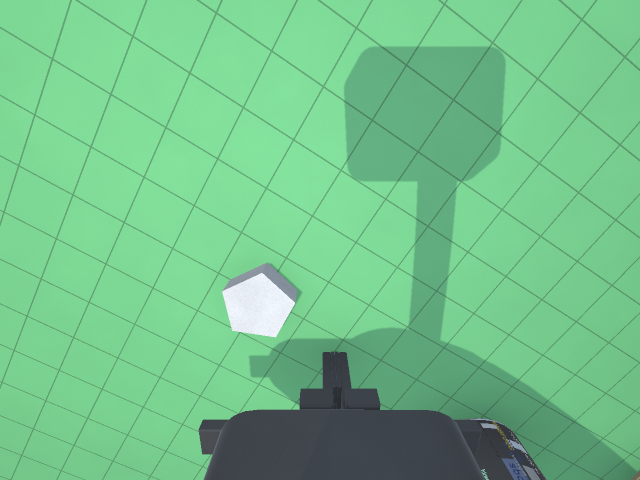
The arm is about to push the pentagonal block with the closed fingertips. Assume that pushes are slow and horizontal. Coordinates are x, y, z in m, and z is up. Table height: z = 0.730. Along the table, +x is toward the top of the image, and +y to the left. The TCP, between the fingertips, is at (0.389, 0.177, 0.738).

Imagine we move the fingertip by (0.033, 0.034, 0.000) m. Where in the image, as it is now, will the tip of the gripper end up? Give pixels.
(276, 315)

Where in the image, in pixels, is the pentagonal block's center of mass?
(260, 300)

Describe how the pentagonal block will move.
It slides along with almost no turn.
